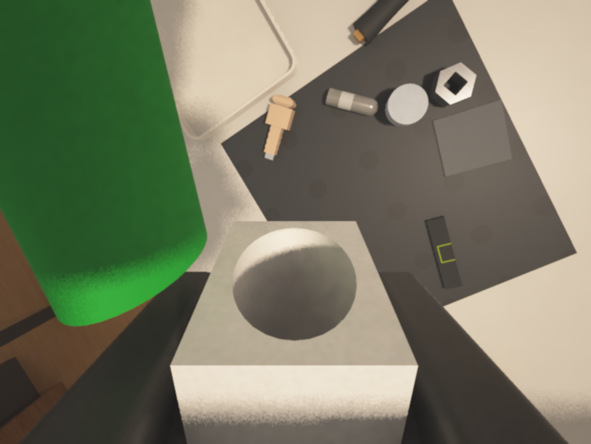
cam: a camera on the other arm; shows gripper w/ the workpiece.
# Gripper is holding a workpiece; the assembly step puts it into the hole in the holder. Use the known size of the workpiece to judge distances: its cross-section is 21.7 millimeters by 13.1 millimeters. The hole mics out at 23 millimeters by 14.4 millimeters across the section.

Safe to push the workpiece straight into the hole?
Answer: No. Swing the workpiece's back end 6.0° right, pivoting on its tip. Twist it 9.2° counterclockwise, as seen from its back end. Shift the workpiece 17 mm right and 5 mm towards the camera. Then push it straight in.
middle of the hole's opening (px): (294, 269)
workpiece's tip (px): (144, 261)
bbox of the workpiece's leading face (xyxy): [56, 223, 207, 325]
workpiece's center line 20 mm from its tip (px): (81, 78)
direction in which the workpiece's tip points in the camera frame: [0.10, 0.91, 0.41]
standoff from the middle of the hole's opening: 1 mm
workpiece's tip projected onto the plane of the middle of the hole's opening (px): (145, 267)
